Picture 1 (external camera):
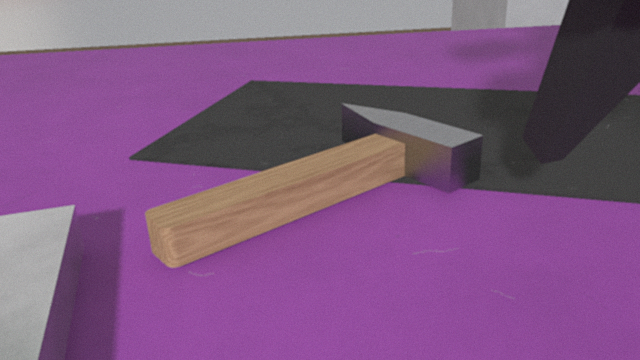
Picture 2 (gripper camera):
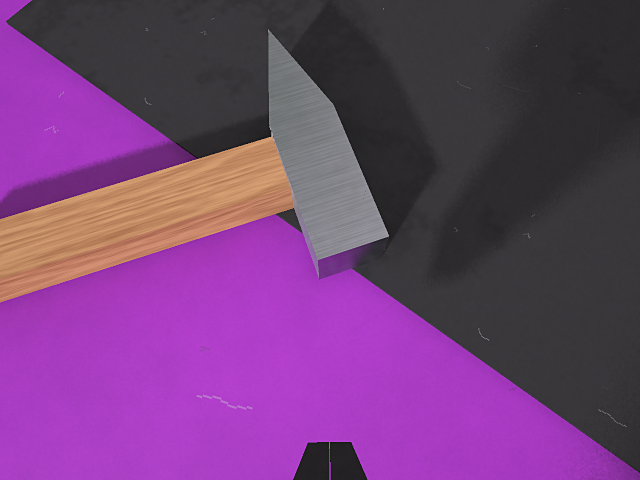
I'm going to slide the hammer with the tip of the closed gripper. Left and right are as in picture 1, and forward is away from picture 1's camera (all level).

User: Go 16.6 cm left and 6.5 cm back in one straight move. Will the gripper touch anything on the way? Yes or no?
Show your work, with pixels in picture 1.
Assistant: Path of the gripper's tip: (540, 150) to (81, 245)
Height above the table: 4.5 cm to 4.5 cm
Nothing is in the way.
Answer: No
